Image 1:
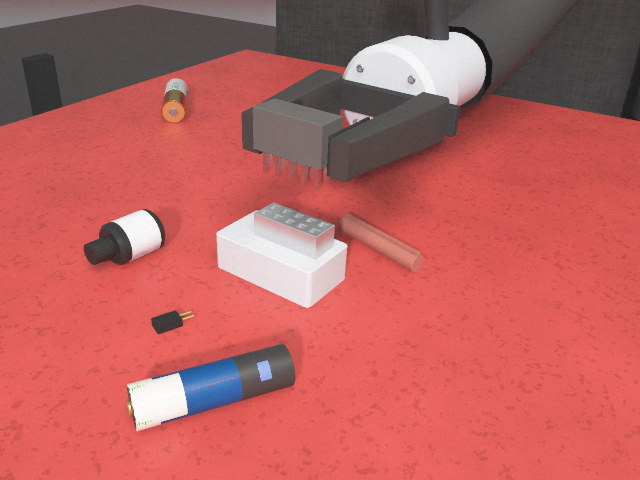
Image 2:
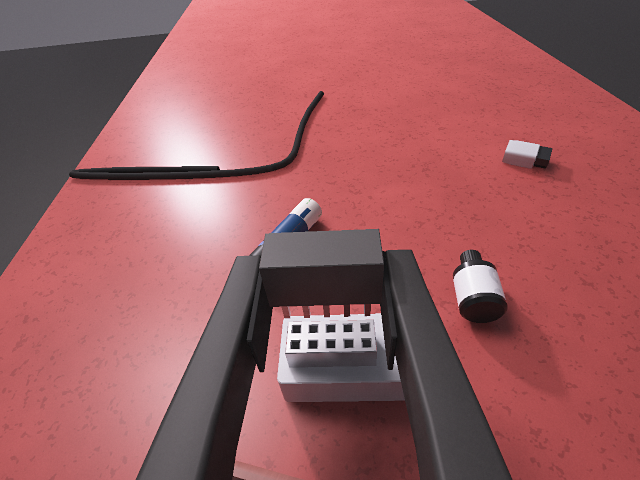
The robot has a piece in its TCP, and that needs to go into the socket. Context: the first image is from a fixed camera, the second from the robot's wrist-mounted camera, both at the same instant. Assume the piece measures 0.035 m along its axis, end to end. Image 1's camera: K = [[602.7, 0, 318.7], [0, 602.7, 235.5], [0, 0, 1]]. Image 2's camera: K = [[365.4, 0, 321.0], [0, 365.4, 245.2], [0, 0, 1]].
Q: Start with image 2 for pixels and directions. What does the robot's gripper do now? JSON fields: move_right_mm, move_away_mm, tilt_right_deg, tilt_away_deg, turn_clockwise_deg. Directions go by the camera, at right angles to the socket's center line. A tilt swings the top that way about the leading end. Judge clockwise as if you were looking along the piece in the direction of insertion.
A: {"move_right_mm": 0.2, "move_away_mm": 0.5, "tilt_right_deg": 0, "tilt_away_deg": 0, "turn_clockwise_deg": 0}
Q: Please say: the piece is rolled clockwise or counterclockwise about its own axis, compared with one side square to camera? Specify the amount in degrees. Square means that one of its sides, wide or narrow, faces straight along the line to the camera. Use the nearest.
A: 5° clockwise
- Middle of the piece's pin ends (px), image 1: (295, 177)
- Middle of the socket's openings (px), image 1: (293, 218)
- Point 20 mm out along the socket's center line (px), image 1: (294, 183)
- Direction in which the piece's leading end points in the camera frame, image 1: [-0.04, 0.86, 0.50]
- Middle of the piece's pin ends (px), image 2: (327, 306)
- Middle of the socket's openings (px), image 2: (330, 335)
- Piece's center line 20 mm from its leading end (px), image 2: (324, 274)
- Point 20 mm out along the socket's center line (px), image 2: (328, 310)
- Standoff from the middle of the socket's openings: 23.6 mm
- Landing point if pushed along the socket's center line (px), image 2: (330, 336)
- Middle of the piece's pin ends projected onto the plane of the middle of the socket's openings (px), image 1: (294, 218)
